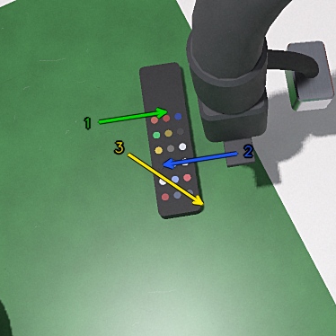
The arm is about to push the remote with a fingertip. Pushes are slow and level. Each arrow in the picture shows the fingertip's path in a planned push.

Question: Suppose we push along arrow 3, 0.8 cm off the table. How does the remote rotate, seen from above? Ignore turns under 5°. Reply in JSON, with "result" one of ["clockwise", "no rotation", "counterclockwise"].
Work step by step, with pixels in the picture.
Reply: The push goes from (129, 154) to (201, 203).
In the picture, it goes mostly right.
The center of mass is at (170, 139).
The push's line passes below the center of mass.
Pushing right, below the center of mass, turns it counterclockwise.
Answer: {"result": "counterclockwise"}
